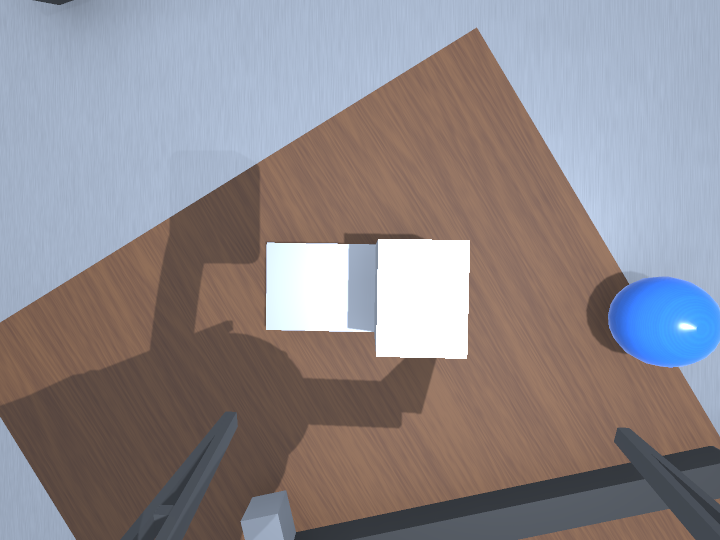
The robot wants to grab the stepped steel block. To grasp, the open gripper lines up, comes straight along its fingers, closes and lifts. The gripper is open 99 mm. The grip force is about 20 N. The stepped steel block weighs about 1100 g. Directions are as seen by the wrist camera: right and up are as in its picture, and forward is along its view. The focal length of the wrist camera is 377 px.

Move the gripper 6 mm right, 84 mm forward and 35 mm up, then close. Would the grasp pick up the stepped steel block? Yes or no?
Yes

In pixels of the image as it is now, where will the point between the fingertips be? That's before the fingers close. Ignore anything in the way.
(407, 282)

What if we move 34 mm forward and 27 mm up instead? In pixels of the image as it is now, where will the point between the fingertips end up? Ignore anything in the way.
(407, 310)

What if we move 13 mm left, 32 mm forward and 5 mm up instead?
(369, 373)

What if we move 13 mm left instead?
(375, 426)
